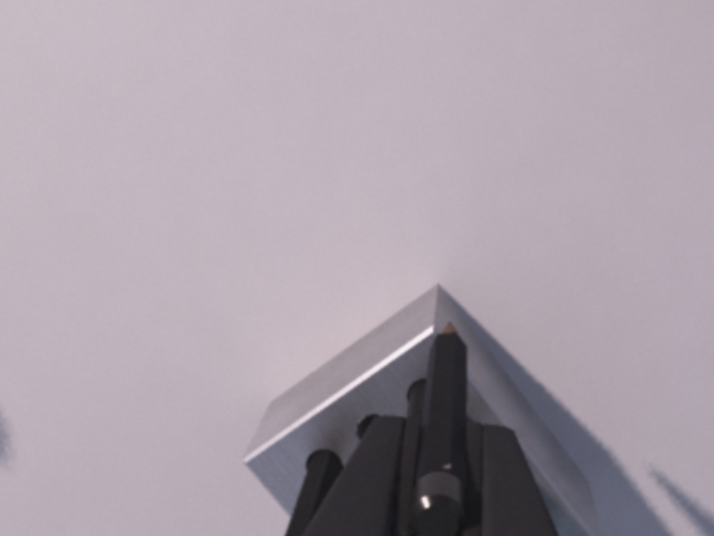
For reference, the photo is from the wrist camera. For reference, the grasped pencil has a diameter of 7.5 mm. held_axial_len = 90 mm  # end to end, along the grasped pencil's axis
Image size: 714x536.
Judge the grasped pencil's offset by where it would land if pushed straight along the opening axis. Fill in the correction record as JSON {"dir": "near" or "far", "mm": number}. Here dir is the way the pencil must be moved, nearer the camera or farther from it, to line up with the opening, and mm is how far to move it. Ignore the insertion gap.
{"dir": "far", "mm": 28}
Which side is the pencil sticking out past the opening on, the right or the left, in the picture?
right
